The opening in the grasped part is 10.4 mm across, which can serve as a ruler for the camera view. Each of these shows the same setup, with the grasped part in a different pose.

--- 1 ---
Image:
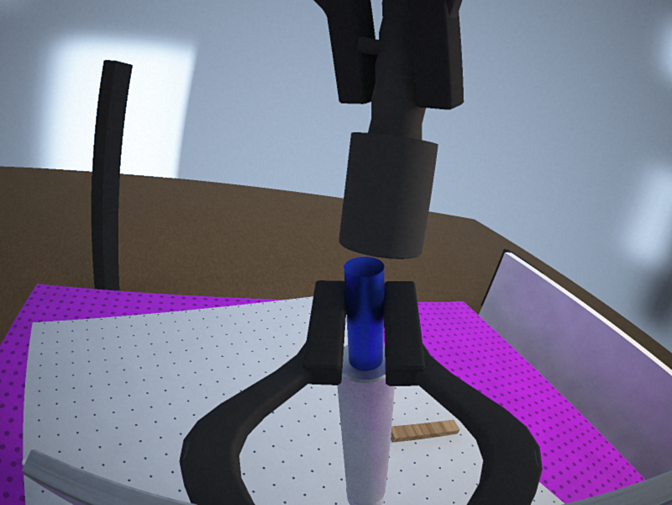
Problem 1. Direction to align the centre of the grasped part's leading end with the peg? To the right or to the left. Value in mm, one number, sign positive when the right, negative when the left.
-3.8

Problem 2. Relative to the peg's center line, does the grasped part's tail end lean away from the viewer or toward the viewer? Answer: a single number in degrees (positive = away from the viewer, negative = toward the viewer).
+13

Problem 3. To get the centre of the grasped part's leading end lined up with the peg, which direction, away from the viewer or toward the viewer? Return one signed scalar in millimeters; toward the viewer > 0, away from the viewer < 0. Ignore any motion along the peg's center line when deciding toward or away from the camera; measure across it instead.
-0.2

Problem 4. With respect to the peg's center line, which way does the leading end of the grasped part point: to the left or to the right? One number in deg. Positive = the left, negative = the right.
+9
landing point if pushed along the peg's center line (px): (380, 266)
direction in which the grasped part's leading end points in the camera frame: [-0.11, 0.96, 0.27]

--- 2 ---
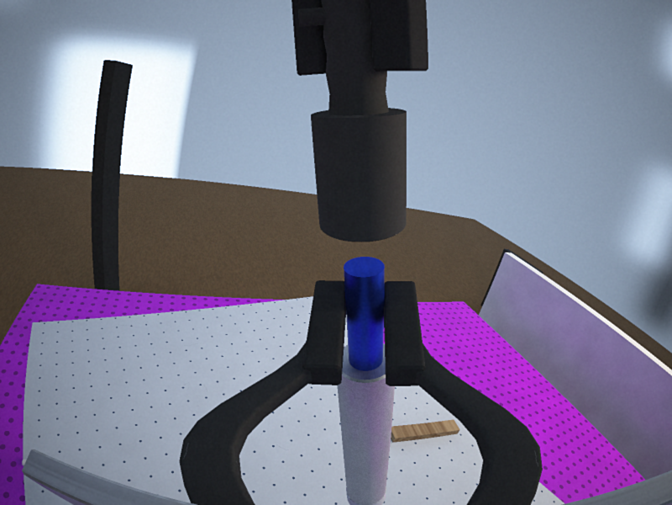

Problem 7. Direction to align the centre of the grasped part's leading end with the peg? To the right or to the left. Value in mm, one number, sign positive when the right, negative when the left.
0.0

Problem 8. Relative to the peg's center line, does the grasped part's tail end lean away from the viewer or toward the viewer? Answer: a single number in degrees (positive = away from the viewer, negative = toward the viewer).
0

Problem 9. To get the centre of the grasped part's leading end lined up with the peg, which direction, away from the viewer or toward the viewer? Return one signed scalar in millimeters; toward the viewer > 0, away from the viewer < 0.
0.0

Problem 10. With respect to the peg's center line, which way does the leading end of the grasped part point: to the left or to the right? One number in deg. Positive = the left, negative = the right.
0
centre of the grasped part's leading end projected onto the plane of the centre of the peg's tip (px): (364, 266)
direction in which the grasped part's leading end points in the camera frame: [0.06, 0.88, 0.46]

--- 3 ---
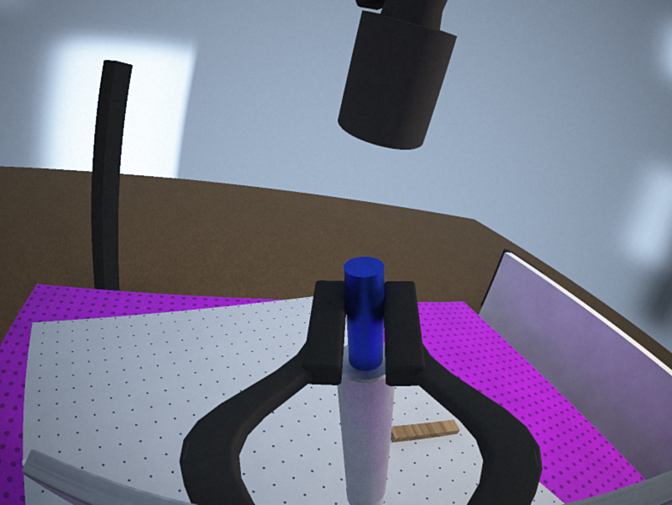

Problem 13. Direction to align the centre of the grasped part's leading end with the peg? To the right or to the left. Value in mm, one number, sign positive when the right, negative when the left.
-4.5

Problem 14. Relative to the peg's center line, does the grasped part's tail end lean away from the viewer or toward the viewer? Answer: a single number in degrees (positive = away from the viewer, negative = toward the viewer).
-11

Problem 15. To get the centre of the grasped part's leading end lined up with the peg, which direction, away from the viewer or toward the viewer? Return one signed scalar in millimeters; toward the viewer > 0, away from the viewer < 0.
+5.4

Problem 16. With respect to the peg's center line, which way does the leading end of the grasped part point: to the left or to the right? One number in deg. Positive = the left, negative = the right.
+15
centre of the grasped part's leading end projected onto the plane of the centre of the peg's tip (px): (382, 255)
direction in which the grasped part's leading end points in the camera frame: [-0.19, 0.76, 0.63]

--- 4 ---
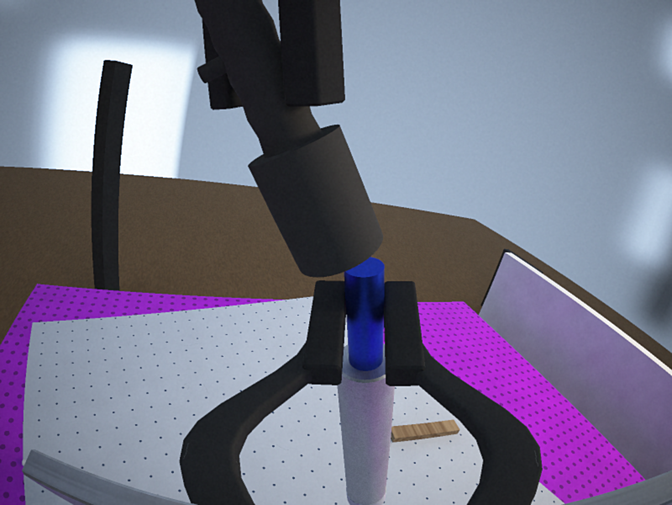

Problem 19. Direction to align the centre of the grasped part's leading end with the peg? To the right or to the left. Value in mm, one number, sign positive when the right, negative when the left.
+5.0

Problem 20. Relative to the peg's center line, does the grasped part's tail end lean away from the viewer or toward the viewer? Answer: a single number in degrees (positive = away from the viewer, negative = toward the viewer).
+1

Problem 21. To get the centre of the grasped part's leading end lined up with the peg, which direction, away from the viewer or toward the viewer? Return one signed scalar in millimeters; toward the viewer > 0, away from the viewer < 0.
-5.8

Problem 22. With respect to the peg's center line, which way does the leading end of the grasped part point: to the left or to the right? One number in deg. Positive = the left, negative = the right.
-19
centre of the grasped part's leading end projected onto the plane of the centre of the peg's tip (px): (342, 280)
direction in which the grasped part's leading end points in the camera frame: [0.37, 0.83, 0.41]

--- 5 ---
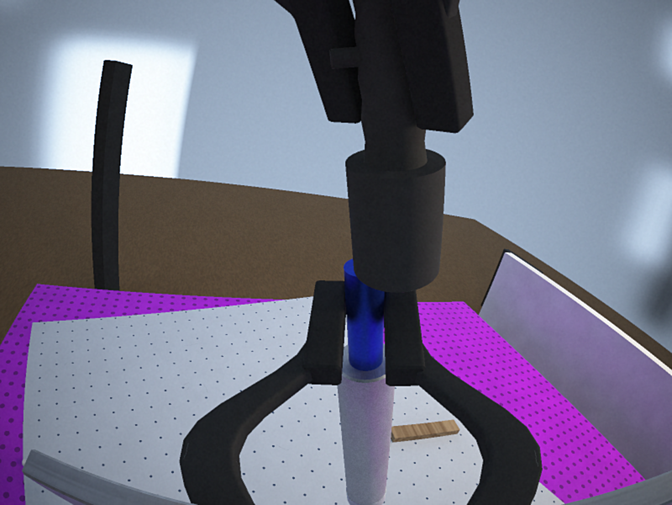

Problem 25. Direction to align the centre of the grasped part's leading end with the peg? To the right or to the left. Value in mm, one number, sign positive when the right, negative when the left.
-7.4

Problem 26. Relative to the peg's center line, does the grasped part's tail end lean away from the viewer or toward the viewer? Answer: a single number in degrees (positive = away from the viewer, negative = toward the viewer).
-5

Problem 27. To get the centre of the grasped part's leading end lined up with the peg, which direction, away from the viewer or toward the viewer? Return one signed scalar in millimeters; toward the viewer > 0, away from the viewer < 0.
-4.0

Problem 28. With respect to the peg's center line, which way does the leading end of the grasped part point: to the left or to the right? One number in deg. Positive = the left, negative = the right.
-1
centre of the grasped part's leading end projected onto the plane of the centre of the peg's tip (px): (396, 275)
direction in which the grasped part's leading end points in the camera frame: [0.09, 0.84, 0.54]

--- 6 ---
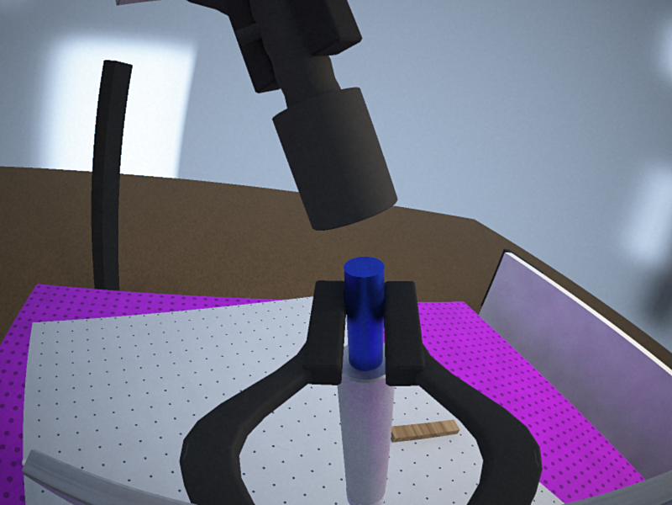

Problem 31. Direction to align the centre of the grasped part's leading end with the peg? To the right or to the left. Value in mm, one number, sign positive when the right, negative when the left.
+1.6

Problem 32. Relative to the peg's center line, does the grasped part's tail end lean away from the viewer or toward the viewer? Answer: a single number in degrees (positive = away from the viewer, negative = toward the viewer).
+11

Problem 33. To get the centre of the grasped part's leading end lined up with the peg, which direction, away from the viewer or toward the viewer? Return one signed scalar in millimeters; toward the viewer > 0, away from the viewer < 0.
-2.4

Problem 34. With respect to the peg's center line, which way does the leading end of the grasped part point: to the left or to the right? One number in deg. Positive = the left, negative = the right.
-17
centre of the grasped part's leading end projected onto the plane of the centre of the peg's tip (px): (357, 271)
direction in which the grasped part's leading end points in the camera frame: [0.33, 0.91, 0.26]

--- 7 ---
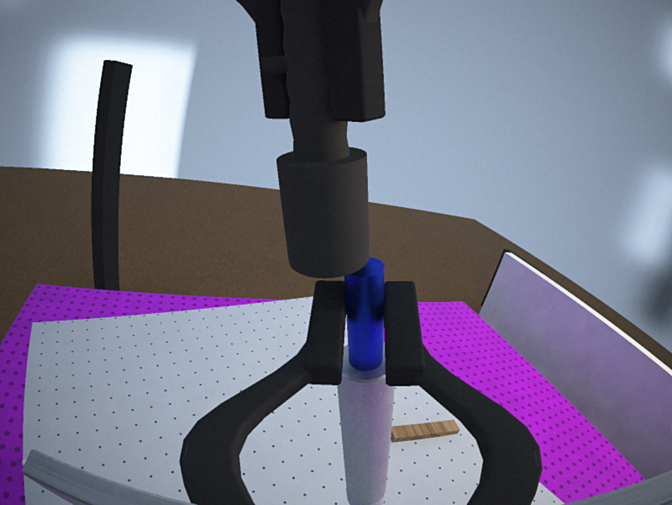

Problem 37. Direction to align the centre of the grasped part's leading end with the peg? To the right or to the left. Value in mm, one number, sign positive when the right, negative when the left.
+8.1

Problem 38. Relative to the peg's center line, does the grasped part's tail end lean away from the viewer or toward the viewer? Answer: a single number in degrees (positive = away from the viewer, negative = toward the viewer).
0

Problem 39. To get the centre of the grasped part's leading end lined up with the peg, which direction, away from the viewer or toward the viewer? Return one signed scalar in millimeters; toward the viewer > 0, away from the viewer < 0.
+1.6

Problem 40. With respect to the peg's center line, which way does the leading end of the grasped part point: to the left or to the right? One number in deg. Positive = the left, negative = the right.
0
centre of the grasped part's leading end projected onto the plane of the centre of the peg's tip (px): (329, 264)
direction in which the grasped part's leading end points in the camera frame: [0.06, 0.88, 0.47]

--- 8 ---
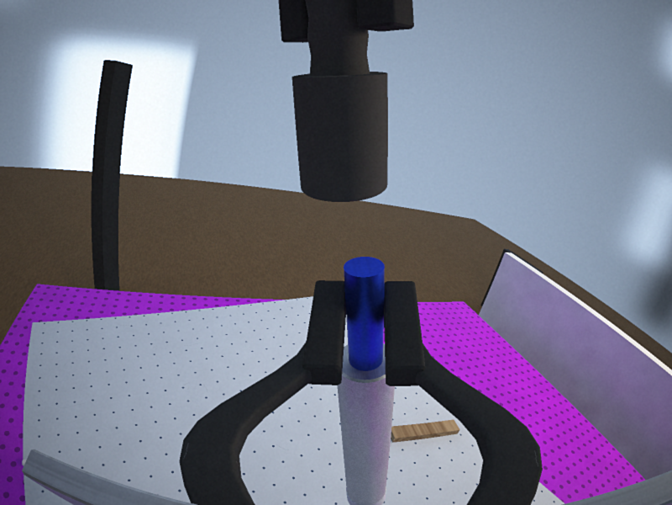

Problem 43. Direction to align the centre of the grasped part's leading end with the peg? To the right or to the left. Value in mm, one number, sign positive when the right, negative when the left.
+3.8

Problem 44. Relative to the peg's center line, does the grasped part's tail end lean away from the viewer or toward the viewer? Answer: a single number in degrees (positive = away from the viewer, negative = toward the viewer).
-3

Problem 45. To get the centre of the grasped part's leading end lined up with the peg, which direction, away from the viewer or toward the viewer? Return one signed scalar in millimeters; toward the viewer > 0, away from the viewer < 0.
+3.1

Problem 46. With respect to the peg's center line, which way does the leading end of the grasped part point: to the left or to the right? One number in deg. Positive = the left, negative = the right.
+1
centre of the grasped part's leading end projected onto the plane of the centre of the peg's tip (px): (348, 260)
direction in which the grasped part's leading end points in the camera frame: [0.04, 0.86, 0.51]
